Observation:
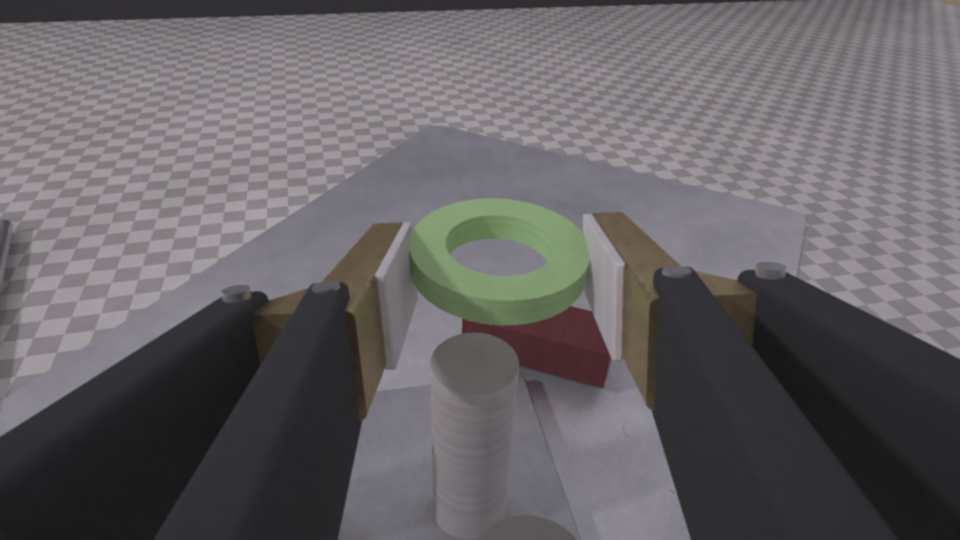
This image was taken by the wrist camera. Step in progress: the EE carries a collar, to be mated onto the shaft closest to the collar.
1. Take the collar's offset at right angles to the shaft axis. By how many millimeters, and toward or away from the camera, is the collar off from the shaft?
14.1 mm away from the camera.
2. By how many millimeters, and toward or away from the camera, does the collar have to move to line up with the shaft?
14.1 mm toward the camera.
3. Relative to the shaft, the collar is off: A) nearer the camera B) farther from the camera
B
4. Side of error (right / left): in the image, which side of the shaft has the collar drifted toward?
Right
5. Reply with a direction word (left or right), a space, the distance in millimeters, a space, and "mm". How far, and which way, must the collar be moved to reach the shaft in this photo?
left 4.6 mm
